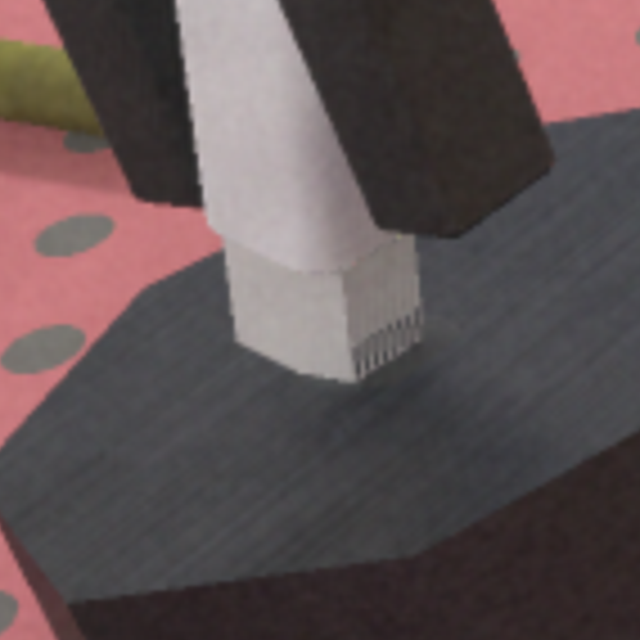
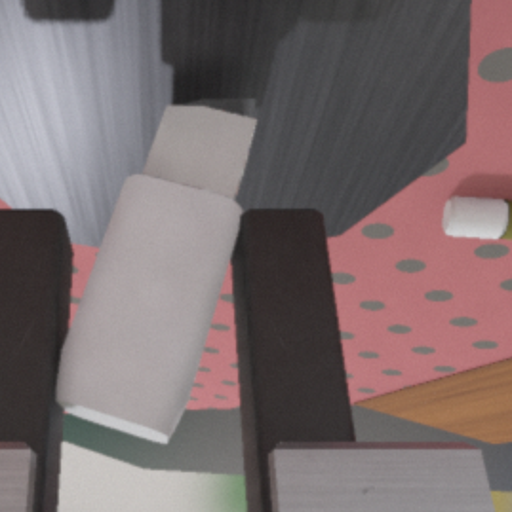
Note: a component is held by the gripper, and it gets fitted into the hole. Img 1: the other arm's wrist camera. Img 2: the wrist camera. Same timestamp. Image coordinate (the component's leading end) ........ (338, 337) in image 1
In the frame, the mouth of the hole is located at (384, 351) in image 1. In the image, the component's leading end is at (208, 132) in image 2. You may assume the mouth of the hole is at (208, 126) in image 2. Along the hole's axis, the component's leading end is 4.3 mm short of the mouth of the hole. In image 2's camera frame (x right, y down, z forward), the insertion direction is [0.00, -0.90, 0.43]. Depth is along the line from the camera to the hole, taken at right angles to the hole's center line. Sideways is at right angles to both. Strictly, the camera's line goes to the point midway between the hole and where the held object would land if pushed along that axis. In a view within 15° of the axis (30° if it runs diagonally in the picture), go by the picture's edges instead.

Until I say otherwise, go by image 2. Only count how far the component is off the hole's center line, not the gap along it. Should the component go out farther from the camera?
Yes

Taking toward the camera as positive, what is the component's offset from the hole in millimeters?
4 mm

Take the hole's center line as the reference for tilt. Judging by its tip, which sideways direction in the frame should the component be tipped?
Left

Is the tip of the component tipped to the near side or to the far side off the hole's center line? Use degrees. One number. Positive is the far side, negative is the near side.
-3

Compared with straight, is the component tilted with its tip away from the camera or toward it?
It's tilted with its tip toward the camera.

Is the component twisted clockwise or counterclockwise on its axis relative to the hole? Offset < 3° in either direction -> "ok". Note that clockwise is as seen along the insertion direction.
ok
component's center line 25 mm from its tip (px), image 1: (311, 108)
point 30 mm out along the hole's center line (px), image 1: (261, 74)
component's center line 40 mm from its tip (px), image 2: (124, 387)
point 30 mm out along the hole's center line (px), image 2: (218, 300)
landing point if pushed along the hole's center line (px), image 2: (207, 109)
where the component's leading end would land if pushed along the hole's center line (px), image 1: (356, 375)
